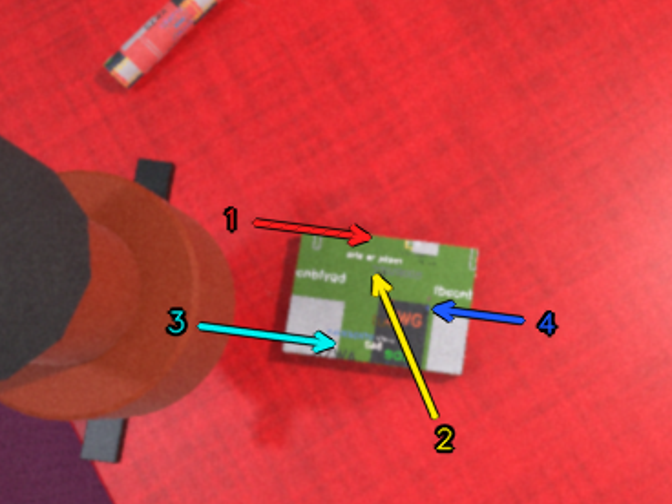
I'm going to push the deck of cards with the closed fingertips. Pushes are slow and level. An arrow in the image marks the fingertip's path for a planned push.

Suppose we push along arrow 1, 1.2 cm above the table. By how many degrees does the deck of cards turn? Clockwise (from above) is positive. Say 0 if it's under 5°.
21
